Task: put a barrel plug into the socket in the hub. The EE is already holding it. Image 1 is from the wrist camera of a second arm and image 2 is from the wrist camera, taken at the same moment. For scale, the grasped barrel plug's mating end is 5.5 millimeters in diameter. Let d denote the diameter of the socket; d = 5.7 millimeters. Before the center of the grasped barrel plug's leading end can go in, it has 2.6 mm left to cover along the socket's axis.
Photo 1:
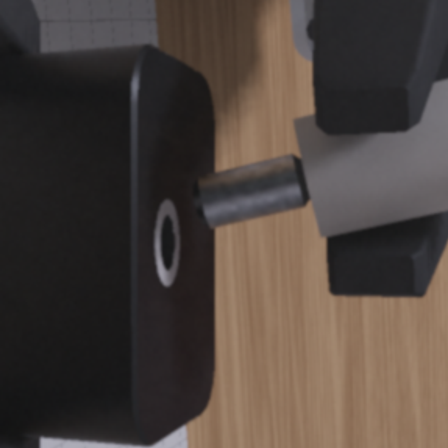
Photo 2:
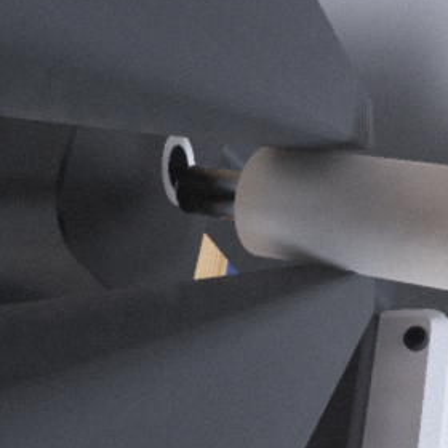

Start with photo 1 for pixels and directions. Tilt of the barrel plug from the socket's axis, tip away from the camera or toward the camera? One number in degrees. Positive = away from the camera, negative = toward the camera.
-7

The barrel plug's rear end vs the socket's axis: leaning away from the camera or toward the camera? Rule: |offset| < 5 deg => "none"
away

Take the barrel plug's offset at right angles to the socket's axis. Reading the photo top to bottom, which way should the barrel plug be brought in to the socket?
Toward the bottom

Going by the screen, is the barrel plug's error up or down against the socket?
The error is up on the screen.

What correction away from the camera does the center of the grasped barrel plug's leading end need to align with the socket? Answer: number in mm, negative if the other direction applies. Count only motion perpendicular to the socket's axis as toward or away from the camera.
-2.0

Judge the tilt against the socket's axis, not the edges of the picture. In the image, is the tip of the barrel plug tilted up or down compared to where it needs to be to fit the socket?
down

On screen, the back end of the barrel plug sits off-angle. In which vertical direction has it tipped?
Up

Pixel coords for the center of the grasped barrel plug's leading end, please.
(197, 204)

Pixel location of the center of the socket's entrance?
(167, 242)

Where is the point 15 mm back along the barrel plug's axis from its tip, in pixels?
(348, 168)

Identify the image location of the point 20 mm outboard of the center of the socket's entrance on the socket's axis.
(376, 242)

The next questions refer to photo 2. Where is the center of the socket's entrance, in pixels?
(178, 168)

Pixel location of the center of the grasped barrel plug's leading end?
(185, 188)

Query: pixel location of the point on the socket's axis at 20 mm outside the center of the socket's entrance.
(341, 165)

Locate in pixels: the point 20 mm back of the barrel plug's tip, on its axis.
(338, 211)

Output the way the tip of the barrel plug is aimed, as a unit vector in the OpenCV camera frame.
[-0.85, -0.13, 0.50]

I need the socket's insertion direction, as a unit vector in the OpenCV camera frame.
[-0.95, 0.01, 0.32]

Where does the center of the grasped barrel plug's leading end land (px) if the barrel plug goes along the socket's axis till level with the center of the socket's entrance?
(164, 188)

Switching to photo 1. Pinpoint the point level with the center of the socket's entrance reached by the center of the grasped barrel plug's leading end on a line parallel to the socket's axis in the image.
(172, 204)

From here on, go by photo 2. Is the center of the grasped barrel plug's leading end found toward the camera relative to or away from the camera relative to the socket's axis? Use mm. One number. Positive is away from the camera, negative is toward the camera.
-3.7
